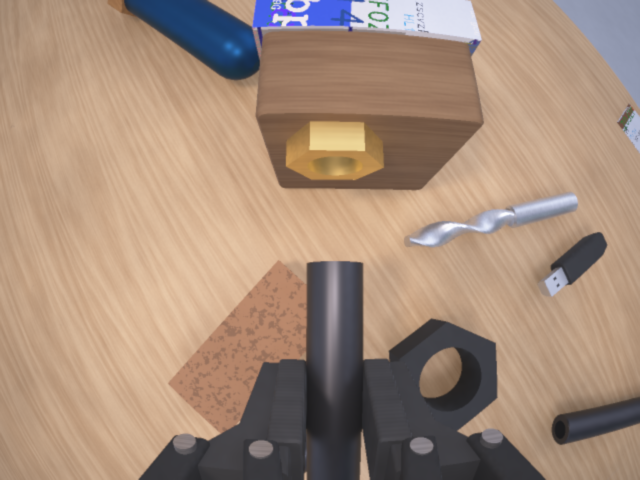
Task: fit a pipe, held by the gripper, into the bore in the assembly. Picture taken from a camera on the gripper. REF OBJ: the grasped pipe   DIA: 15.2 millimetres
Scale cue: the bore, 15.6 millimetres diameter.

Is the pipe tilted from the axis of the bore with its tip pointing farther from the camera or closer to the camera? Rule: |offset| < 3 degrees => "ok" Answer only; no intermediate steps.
ok
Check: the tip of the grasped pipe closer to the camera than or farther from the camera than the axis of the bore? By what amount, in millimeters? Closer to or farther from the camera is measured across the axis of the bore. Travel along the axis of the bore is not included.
1.7 mm farther
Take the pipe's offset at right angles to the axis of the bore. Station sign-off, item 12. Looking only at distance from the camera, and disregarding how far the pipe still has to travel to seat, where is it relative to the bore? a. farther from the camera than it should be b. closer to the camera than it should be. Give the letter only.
a
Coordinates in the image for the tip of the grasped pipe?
[335, 263]
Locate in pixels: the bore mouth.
[335, 166]
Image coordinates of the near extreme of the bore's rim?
[335, 156]
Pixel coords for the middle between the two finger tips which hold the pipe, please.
[333, 385]
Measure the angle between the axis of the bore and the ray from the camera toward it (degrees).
70.2
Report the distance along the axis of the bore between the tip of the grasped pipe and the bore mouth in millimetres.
26.7 mm
